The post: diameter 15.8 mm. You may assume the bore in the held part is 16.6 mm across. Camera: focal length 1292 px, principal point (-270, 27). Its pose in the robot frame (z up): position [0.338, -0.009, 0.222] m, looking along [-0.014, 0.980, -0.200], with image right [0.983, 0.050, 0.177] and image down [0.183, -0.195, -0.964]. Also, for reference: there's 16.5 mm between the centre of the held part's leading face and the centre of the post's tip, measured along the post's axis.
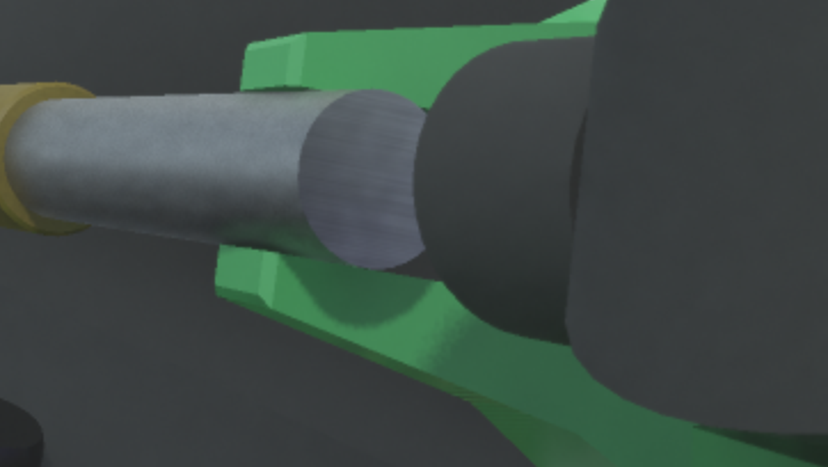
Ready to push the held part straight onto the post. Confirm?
Yes. It's lined up and straight, so guide it straight on.
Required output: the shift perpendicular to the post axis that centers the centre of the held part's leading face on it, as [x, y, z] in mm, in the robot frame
[-0.4, -0.1, -0.1]
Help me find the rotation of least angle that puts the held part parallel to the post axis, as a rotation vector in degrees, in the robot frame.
[0, 0, 0]
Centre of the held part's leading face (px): (535, 187)
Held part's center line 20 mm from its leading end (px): (810, 205)
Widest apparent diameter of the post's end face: 180 px
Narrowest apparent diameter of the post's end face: 153 px
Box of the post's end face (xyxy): [297, 89, 451, 268]
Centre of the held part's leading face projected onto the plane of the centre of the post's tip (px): (379, 178)
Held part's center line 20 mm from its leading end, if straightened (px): (810, 204)
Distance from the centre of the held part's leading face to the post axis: 0.4 mm
